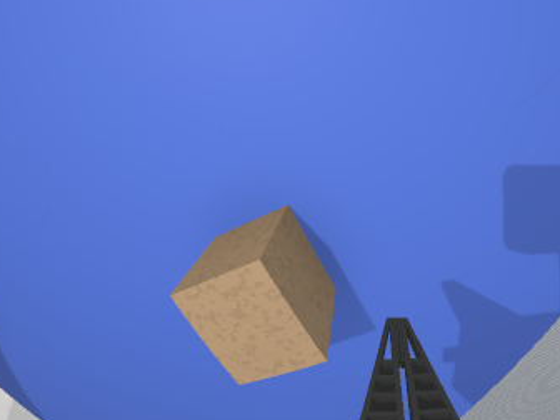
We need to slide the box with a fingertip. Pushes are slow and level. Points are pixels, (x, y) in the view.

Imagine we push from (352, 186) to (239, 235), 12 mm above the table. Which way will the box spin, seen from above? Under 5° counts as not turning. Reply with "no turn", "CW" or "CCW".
CCW
